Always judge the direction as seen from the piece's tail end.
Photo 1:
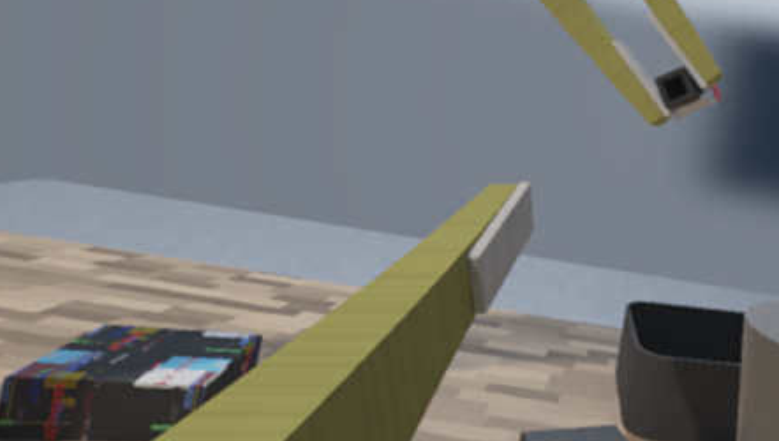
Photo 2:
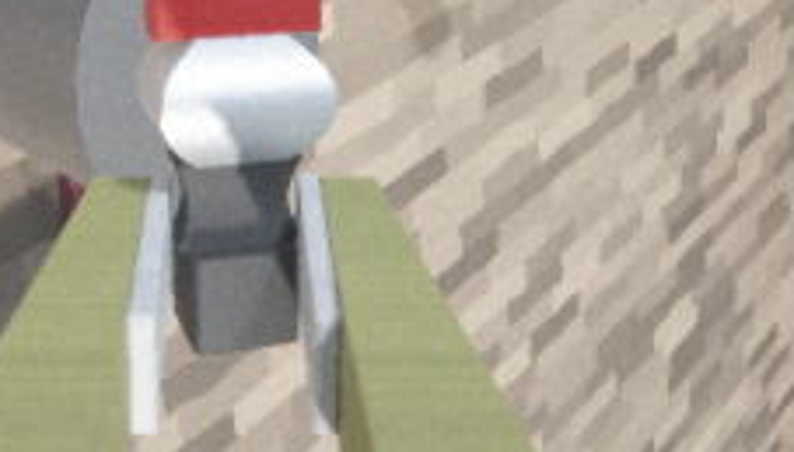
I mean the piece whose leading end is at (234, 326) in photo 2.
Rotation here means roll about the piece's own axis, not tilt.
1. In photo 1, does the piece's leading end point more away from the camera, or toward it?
toward

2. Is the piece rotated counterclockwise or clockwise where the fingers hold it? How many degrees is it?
counterclockwise, 14.5 degrees

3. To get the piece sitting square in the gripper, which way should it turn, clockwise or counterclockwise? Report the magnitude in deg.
clockwise, 14.5 degrees
